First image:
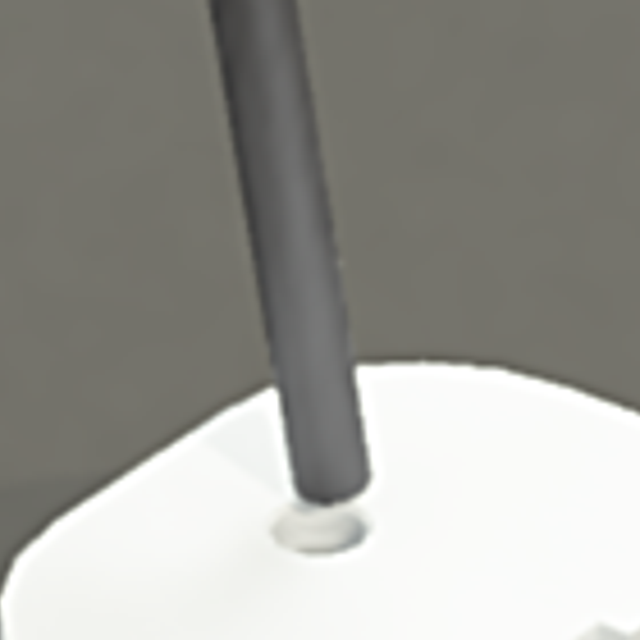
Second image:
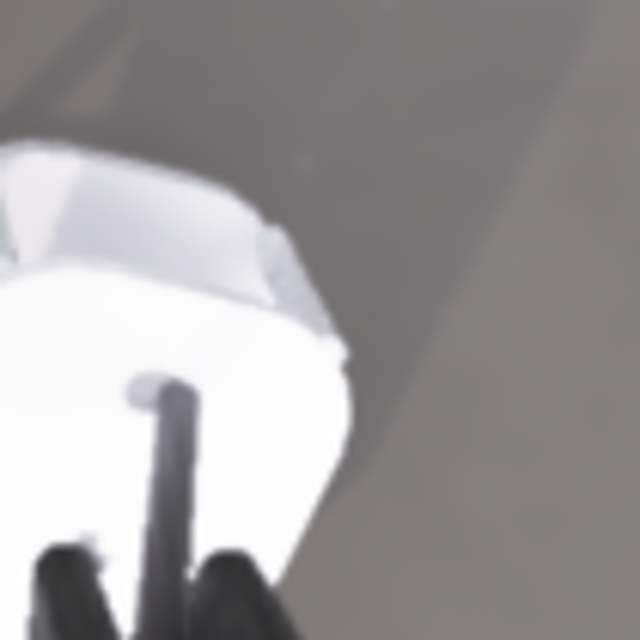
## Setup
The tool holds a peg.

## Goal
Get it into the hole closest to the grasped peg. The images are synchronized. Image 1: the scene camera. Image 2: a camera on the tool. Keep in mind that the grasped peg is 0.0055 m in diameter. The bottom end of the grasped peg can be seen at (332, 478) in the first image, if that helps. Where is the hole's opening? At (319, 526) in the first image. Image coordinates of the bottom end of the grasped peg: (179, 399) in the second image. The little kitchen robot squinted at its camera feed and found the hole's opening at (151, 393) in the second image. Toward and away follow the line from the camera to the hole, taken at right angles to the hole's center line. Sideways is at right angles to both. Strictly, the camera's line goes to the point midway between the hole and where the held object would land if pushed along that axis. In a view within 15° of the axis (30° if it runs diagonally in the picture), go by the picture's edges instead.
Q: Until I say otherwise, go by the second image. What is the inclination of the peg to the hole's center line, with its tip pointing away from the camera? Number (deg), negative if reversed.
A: 9
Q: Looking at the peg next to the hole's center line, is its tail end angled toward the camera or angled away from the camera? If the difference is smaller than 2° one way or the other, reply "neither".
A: toward
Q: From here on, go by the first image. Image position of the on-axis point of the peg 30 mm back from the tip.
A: (271, 116)
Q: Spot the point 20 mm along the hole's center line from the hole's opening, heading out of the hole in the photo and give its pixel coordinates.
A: (325, 252)
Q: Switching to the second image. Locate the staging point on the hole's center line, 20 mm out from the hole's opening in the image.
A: (183, 491)
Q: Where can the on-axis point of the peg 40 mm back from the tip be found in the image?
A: (163, 587)
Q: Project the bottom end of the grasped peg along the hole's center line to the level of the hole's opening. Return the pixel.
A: (176, 391)
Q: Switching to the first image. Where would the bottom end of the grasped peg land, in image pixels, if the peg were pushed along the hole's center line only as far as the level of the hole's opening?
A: (332, 503)
